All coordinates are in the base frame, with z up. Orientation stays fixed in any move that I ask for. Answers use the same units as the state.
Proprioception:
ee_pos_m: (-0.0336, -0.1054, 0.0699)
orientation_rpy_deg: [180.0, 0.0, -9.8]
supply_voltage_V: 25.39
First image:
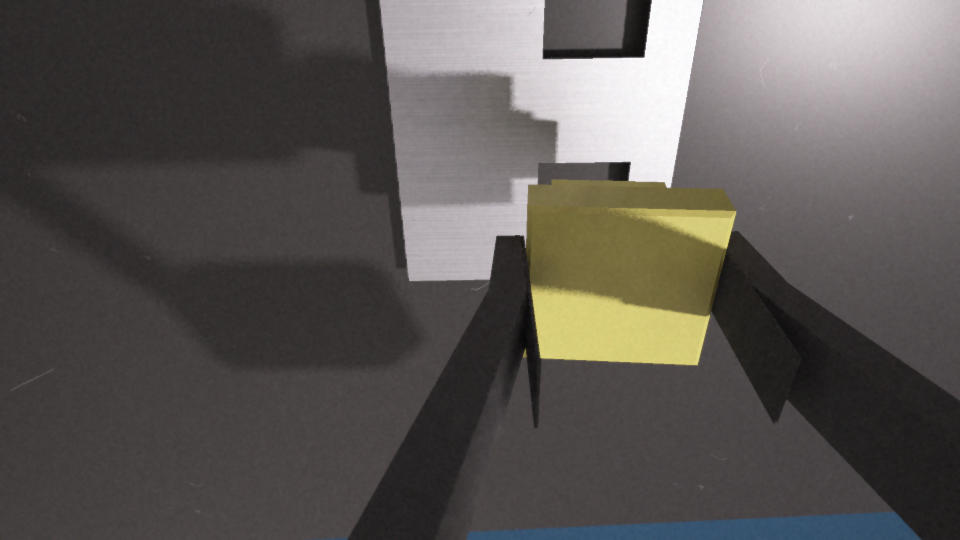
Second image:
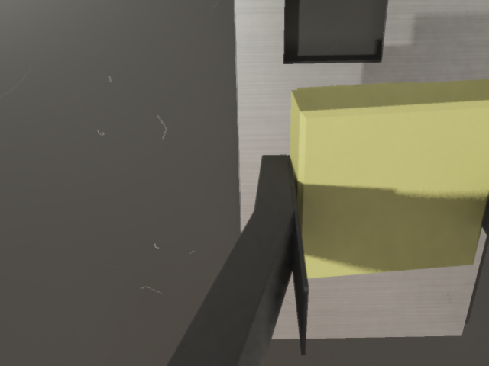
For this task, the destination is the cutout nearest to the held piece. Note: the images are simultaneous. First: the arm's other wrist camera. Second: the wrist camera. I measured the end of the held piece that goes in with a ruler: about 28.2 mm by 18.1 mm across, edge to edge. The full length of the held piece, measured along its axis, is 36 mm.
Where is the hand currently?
(-0.0336, -0.1054, 0.0699)

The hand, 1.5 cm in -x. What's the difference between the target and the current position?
(-0.0150, 0.0000, 0.0000)
